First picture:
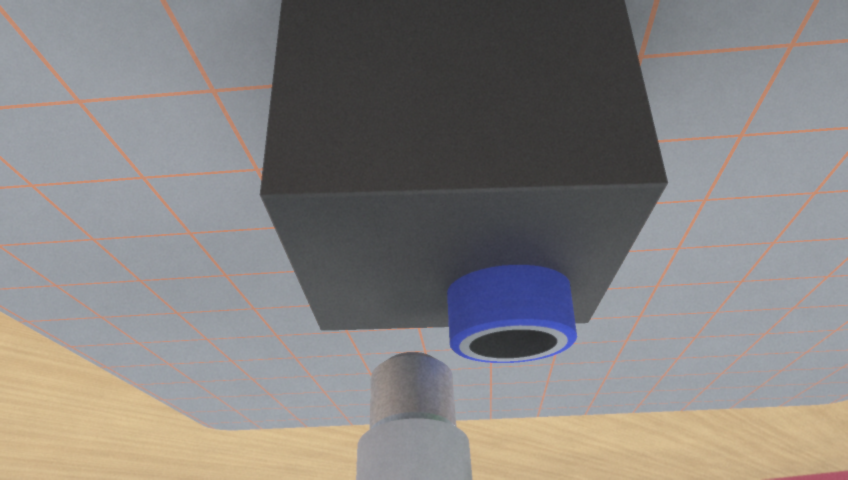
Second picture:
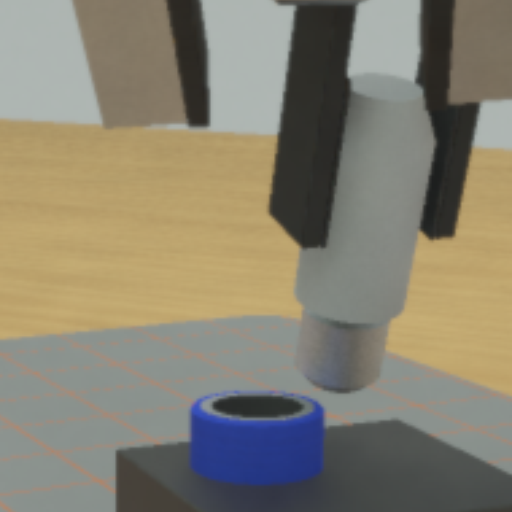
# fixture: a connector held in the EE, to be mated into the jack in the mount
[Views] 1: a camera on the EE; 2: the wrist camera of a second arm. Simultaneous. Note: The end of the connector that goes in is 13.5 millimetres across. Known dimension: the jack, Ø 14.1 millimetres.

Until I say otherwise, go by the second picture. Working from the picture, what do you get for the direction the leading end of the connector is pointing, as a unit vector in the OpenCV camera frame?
[-0.10, 0.82, 0.56]
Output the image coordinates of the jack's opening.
[257, 406]
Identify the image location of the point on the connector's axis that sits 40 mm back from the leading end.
[376, 134]
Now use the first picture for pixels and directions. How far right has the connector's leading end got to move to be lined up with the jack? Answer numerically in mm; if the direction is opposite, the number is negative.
17
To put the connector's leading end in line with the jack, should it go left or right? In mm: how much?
right, 17 mm
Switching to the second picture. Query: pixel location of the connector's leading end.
[335, 378]
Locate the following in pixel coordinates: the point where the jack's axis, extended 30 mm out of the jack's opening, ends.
[261, 205]
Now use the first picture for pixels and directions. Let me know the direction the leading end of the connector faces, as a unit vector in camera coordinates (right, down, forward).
[-0.04, -0.72, 0.70]
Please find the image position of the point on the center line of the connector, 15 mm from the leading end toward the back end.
[413, 452]
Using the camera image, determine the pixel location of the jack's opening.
[513, 344]
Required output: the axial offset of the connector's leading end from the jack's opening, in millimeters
1 mm
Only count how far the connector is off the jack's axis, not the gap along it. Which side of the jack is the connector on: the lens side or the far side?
the far side
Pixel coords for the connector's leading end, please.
[411, 368]
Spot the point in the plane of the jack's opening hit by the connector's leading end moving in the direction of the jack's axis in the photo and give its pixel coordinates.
[411, 359]
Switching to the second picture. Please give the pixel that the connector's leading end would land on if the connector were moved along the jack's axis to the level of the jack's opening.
[335, 387]
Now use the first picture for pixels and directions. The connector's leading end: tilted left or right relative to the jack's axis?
left
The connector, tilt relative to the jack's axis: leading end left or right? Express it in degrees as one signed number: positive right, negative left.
-1.8
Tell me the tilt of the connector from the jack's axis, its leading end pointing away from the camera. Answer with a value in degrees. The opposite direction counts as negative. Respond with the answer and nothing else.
16.0
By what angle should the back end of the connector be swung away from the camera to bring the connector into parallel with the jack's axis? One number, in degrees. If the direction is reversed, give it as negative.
16.0
